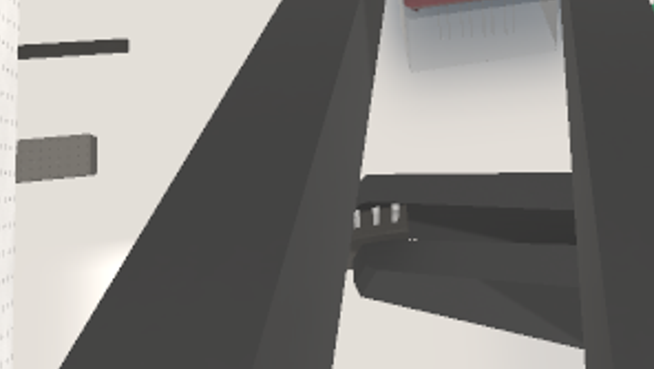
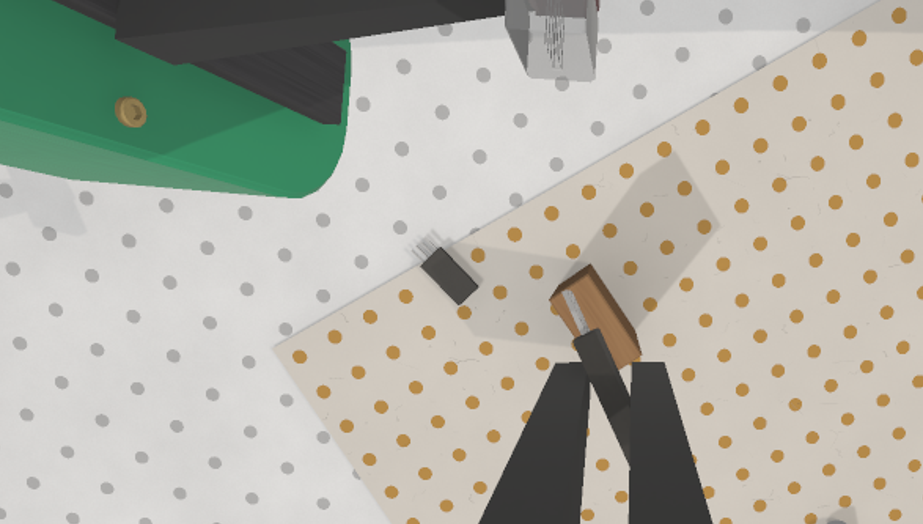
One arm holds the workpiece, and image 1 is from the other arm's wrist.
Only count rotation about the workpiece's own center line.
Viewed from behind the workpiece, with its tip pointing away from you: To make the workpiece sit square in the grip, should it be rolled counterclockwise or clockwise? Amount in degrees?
0 degrees
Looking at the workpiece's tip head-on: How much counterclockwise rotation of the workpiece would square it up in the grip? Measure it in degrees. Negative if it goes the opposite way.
0
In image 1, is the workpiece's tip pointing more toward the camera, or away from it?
Toward
